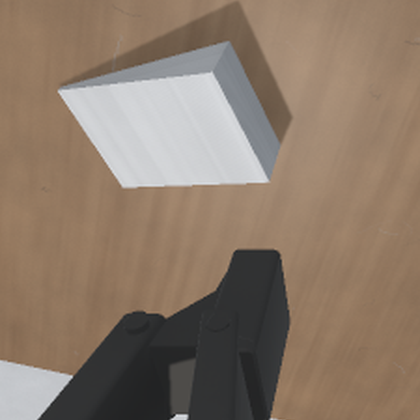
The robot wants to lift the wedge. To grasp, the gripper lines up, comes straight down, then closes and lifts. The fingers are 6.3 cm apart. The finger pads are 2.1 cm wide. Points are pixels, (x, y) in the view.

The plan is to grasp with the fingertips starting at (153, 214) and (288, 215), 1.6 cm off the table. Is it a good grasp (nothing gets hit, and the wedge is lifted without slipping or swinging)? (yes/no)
no
